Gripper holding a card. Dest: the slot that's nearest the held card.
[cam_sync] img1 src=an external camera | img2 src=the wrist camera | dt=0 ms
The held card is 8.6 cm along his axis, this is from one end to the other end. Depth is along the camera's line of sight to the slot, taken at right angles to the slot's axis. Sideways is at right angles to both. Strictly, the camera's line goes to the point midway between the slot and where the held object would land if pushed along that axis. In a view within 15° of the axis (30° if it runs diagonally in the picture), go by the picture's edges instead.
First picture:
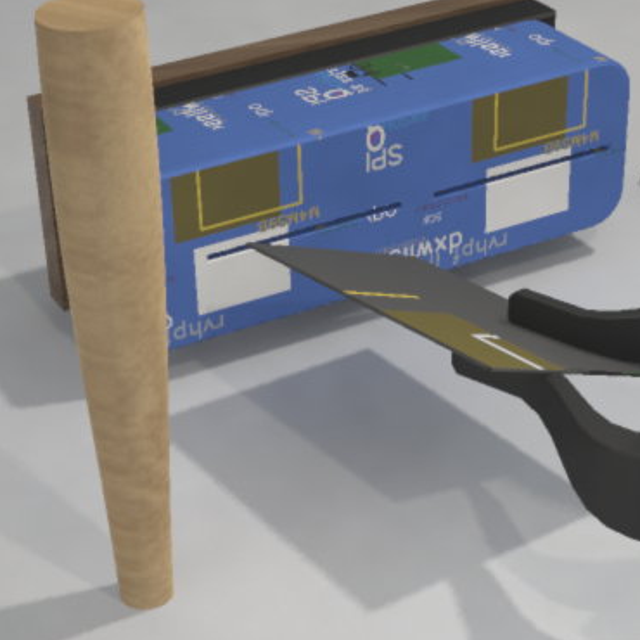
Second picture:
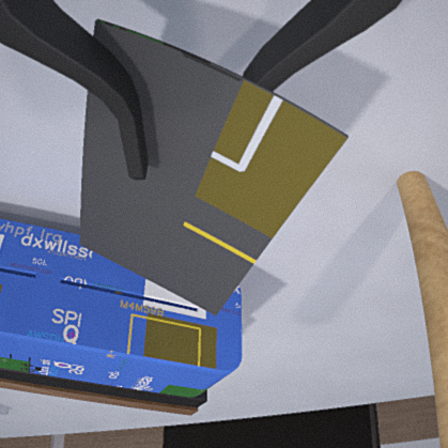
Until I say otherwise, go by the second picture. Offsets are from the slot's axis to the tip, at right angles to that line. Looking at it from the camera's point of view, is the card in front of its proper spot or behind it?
front
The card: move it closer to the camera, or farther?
Farther
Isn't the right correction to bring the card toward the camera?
No
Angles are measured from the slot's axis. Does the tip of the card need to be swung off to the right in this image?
No.
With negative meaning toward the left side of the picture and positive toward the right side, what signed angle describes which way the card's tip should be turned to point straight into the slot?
-7°
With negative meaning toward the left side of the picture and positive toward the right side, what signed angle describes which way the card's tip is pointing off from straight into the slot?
+7°
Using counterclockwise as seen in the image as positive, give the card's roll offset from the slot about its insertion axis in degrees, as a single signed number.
-22
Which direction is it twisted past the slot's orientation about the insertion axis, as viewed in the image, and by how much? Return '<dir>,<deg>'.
clockwise,22
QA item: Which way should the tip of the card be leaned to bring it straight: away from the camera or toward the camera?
The tip should be leaned 7° toward the camera.
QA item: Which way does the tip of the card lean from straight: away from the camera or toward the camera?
The tip leans 7° away from the camera.
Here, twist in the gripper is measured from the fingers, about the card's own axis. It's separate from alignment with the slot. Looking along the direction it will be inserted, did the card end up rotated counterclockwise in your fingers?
No
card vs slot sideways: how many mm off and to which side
2.1 mm, right
